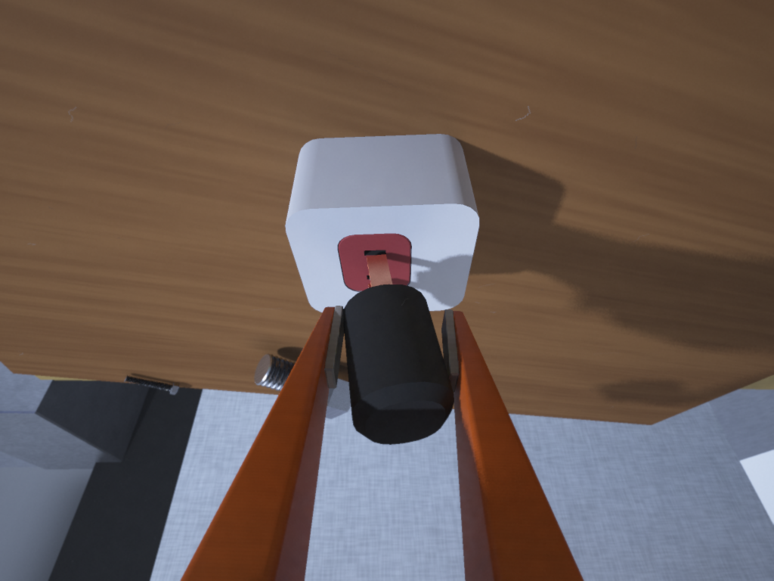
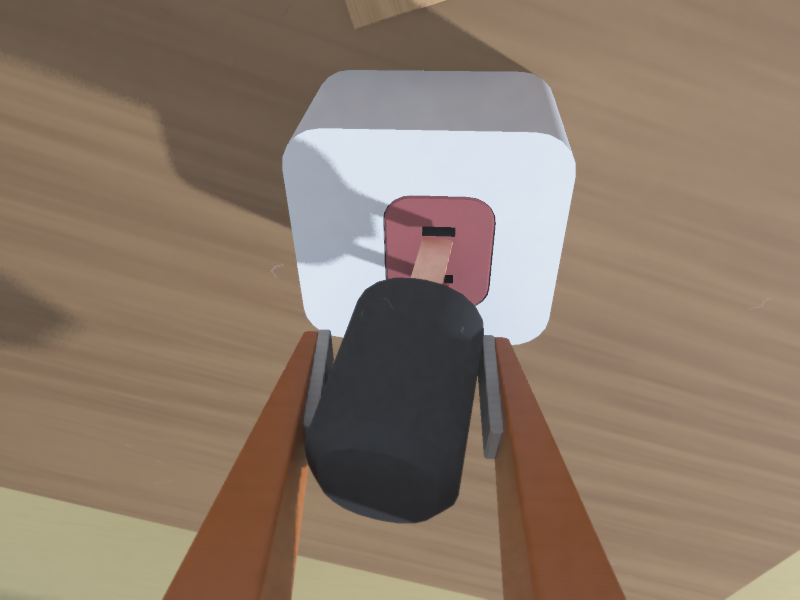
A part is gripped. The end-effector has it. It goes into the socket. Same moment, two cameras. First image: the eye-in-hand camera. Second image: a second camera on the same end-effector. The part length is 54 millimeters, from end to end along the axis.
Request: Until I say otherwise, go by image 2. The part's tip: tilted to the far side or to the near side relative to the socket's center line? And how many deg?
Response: Near side, 6.7°
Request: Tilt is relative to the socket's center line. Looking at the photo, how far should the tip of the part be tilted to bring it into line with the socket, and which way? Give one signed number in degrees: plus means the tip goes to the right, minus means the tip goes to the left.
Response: -7.2°
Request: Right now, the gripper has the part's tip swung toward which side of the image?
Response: Right
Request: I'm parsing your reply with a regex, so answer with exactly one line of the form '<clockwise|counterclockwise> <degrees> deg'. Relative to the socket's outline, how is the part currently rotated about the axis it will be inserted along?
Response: clockwise 1.9 deg
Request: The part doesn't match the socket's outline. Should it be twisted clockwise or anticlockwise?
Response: anticlockwise
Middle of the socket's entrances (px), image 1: (376, 265)
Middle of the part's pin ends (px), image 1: (376, 270)
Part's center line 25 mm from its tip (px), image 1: (387, 328)
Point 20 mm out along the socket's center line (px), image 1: (376, 314)
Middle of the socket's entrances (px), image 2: (438, 255)
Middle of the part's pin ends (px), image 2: (436, 262)
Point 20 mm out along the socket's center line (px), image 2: (434, 313)
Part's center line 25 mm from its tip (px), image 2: (414, 348)
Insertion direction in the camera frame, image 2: [0.09, -0.62, 0.78]
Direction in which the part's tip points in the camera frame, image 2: [0.21, -0.70, 0.69]
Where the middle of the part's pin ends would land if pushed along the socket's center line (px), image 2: (437, 256)
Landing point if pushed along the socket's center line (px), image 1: (376, 265)
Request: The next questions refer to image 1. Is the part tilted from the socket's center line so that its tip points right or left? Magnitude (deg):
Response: Left, 7.1°
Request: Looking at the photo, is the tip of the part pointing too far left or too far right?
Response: It's pointing too far left.
